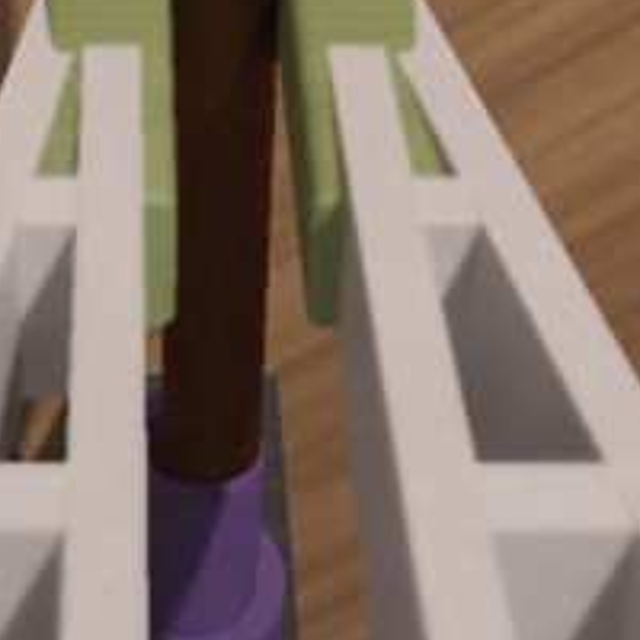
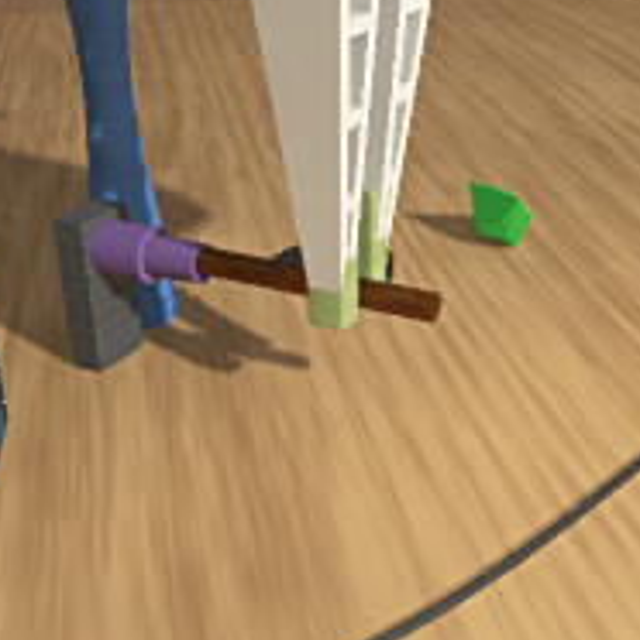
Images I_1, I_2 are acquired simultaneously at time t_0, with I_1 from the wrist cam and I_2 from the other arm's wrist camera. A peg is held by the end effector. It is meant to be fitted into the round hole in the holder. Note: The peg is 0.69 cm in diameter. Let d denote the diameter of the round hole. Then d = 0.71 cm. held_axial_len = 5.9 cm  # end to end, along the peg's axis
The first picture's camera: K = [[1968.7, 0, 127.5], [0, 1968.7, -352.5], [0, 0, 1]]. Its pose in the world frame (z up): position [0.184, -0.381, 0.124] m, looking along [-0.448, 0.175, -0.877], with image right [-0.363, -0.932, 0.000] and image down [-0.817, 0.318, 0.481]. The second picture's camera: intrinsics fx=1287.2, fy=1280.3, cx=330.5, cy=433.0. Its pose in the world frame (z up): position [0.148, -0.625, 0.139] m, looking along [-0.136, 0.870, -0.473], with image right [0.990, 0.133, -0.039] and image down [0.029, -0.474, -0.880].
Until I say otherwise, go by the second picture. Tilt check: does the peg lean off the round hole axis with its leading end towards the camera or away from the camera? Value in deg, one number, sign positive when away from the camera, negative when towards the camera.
-1.0
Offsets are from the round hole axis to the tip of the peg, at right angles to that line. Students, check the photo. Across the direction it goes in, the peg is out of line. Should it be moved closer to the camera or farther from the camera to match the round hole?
Farther
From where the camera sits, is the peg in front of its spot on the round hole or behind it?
in front
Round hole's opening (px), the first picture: (193, 442)
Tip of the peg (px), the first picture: (211, 442)
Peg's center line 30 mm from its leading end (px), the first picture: (220, 96)
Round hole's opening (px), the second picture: (203, 264)
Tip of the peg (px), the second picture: (206, 260)
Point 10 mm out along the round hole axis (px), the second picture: (239, 270)
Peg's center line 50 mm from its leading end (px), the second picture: (396, 300)
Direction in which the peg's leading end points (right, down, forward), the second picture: [-0.88, -0.23, 0.43]
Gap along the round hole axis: 1.8 mm
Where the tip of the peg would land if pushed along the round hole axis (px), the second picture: (200, 259)
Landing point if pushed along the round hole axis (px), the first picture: (210, 459)
